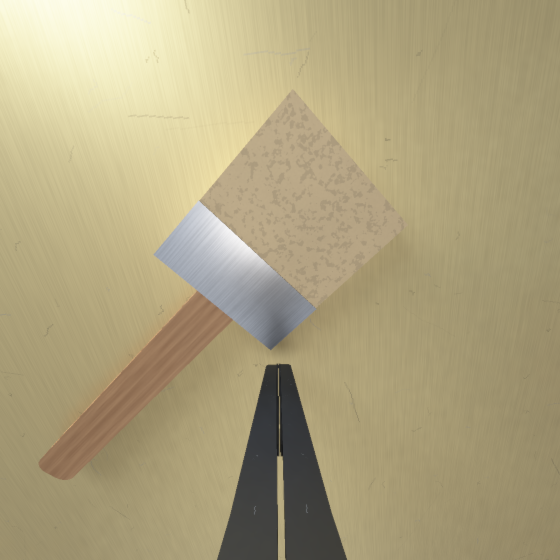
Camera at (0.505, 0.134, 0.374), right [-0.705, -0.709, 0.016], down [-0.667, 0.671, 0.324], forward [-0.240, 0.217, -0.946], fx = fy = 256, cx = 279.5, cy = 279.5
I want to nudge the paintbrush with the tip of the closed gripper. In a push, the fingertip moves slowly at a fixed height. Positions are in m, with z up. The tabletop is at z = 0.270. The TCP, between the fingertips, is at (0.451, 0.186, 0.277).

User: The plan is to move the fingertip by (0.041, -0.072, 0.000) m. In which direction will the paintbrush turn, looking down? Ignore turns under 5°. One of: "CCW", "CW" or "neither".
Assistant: CCW

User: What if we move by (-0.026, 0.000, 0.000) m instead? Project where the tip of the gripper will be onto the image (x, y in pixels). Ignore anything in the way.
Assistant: (316, 399)

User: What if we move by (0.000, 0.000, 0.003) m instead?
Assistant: (278, 371)

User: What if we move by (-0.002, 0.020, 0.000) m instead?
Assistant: (251, 394)
